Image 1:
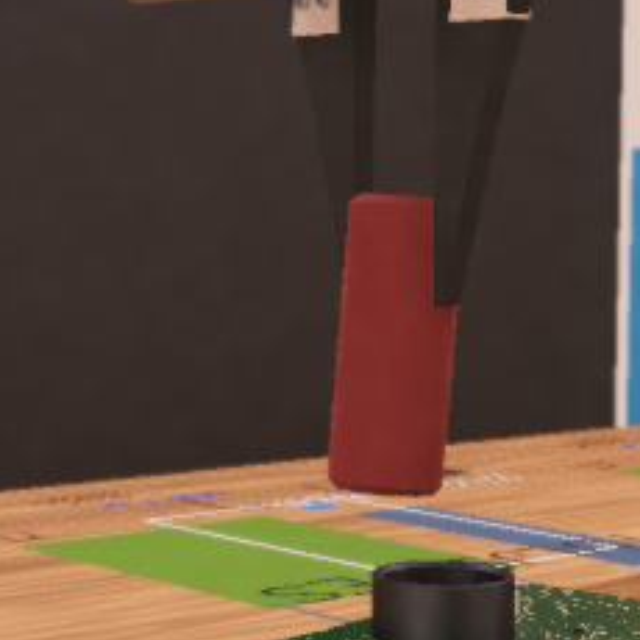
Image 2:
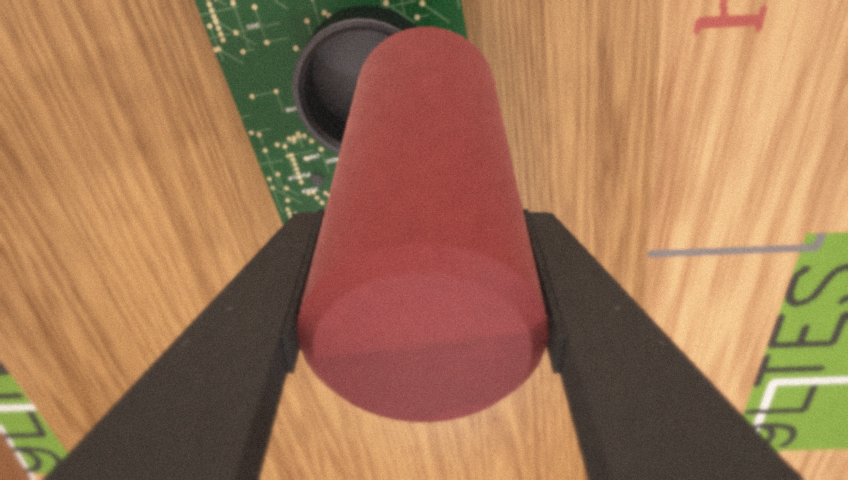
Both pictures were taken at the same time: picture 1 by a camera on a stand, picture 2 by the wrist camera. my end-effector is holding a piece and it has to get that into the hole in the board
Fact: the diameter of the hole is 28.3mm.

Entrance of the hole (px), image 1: (443, 572)
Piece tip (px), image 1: (384, 490)
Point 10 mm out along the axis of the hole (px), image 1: (444, 530)
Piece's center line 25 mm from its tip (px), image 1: (392, 385)
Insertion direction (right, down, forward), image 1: [-0.01, 1.00, 0.07]
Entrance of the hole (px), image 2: (364, 94)
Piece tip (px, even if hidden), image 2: (426, 93)
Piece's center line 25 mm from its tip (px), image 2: (425, 154)
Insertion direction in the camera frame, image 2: [0.00, -0.54, 0.84]
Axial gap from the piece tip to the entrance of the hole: 18 mm
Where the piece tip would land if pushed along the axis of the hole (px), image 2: (425, 66)
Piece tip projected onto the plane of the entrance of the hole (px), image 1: (383, 566)
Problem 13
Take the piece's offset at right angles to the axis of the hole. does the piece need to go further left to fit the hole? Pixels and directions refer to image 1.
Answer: no
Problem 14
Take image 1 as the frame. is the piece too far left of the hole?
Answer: yes
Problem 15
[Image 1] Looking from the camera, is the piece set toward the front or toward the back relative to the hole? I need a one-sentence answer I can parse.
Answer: It is set toward the back.
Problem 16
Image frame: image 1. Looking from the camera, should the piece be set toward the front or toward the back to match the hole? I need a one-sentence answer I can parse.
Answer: It should be set toward the front.
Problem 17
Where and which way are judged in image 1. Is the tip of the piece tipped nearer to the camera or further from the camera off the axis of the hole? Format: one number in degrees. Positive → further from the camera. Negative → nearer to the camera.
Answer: -3
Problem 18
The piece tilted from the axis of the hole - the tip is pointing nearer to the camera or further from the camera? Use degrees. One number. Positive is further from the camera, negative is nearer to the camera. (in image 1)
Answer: -3
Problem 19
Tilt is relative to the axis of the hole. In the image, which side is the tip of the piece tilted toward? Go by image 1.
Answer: Left
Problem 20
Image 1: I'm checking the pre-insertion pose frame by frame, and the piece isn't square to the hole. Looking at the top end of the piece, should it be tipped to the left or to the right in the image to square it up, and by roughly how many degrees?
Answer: To the left, about 4°
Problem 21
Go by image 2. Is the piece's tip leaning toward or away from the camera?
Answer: It's leaning toward the camera.
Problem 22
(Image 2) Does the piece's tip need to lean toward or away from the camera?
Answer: It needs to lean away from the camera.
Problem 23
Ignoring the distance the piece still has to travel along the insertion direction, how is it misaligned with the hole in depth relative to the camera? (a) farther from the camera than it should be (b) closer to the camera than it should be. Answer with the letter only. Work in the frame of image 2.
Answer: b
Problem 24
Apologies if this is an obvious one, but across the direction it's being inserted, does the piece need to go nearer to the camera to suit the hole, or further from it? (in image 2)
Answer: further
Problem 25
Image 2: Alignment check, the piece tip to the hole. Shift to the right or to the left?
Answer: Left
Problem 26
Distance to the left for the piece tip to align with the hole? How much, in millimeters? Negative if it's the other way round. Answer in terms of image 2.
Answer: 13
